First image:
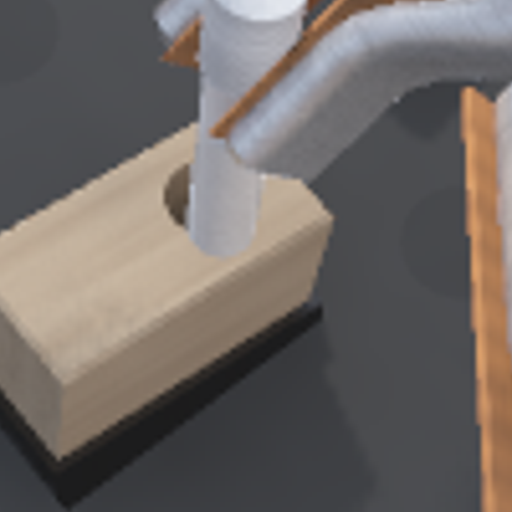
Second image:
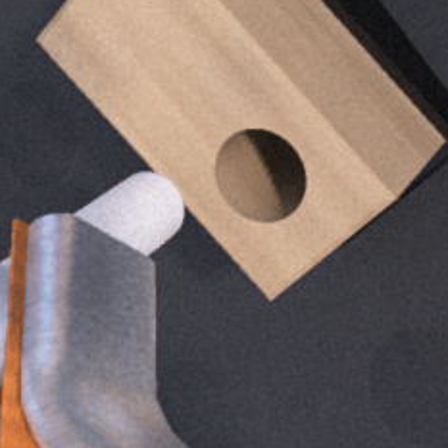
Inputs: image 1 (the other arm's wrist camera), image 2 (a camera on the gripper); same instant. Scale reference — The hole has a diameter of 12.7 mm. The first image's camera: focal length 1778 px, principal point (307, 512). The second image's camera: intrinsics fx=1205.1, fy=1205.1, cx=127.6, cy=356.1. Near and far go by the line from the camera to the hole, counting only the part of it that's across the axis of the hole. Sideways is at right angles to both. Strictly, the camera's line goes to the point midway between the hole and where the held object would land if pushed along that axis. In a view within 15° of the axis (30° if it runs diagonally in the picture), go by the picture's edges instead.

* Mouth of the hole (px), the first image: (209, 198)
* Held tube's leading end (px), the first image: (220, 231)
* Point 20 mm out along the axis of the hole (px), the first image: (225, 113)
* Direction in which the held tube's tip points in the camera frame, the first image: [-0.13, 0.41, 0.90]
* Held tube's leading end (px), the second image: (153, 204)
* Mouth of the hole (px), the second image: (259, 176)
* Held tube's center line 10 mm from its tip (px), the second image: (117, 231)
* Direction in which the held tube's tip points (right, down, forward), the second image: [0.45, -0.42, 0.78]
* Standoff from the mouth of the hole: 9 mm
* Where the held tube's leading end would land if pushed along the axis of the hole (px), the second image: (184, 180)
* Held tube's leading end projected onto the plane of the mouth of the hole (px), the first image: (212, 266)
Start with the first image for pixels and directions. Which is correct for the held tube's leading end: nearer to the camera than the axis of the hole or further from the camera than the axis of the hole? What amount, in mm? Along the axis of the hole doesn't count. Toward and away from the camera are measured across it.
Nearer, 11 mm
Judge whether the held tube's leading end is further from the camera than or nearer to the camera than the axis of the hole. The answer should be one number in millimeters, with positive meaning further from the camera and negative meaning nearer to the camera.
-11
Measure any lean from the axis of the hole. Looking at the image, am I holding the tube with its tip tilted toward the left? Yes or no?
No
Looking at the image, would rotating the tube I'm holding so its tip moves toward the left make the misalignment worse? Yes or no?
No
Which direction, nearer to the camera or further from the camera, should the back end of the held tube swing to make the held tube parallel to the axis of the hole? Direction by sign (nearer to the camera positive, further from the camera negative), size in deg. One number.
0.6
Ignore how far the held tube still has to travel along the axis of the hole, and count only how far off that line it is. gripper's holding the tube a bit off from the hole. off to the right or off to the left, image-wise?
to the right
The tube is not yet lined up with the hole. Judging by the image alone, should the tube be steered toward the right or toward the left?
Toward the left
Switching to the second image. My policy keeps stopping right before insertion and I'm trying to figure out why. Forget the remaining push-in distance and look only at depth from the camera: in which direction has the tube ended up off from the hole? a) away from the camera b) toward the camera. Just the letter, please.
a
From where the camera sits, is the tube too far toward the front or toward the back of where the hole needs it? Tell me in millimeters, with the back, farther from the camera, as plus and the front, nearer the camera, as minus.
+9 mm
